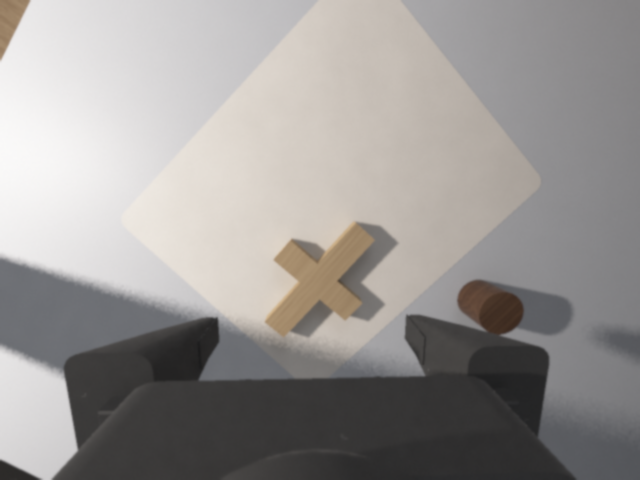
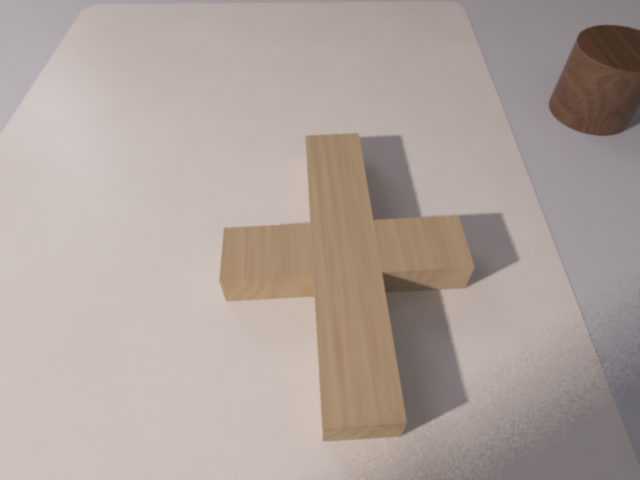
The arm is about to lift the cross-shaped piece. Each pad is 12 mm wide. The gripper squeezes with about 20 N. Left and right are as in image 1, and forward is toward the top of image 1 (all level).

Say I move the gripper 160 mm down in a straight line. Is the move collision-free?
No.
